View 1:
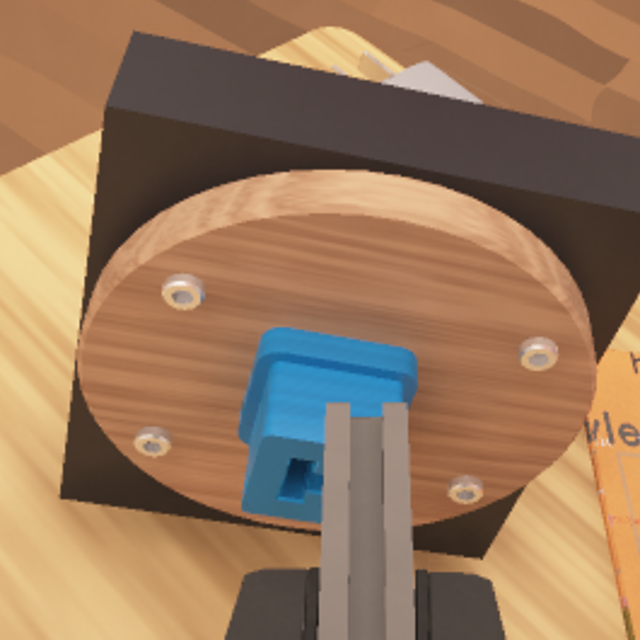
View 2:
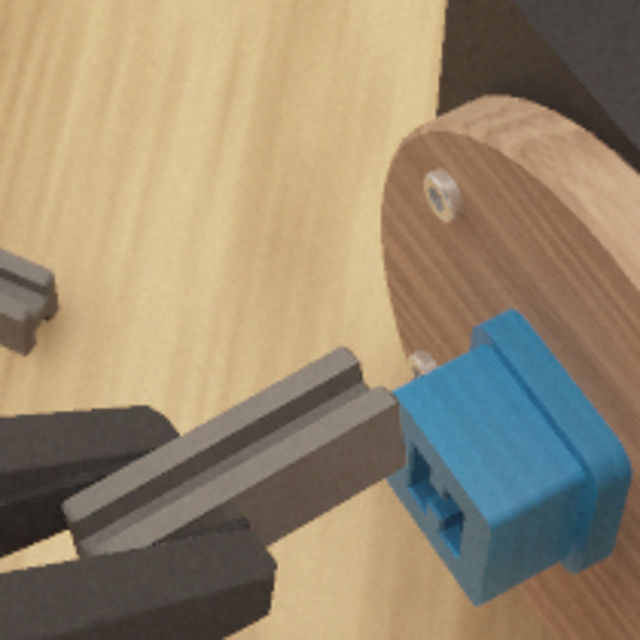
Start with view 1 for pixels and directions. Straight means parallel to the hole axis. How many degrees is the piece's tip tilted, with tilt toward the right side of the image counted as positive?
-2°
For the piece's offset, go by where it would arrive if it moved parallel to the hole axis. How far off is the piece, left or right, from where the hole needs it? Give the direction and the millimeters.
5 mm right
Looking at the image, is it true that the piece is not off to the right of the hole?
No
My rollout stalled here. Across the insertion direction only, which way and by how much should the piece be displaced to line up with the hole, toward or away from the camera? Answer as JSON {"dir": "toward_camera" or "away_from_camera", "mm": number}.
{"dir": "away_from_camera", "mm": 26}
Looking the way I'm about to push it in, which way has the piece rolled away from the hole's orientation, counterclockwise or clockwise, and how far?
Counterclockwise, 13°.
